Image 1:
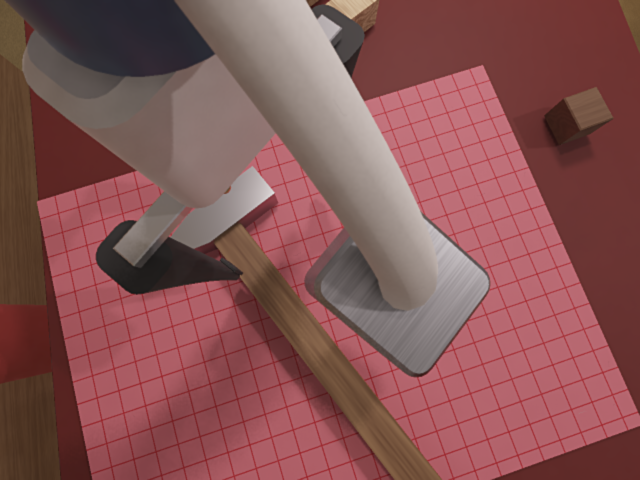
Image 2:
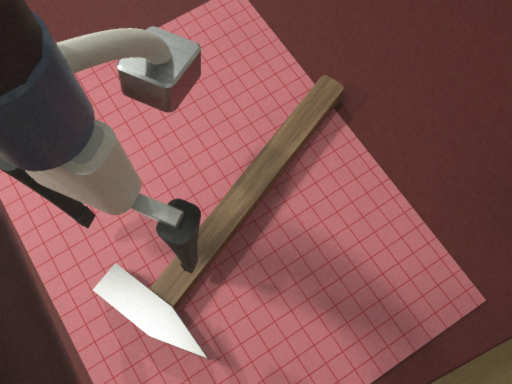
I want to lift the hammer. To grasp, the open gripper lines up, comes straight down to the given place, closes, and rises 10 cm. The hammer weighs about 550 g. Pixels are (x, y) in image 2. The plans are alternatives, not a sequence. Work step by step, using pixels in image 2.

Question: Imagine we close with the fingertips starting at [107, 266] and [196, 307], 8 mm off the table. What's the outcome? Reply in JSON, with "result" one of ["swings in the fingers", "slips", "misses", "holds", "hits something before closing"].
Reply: Way in: clear.
The fingers overlap it by 19 mm from their tips.
Width at the pads: 61 mm
Once gripped, the pads press on it about 10° from head-on.
Weight: about 550 g
Center of mass: [163, 292], 19 mm horizontally from the middle of where it's gripped
The pads can hold that.
Answer: {"result": "holds"}

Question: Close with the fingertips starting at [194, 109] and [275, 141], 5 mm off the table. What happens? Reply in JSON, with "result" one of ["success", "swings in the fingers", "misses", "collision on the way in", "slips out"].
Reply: Way in: a finger hits the hammer at [275, 139].
Answer: {"result": "collision on the way in"}
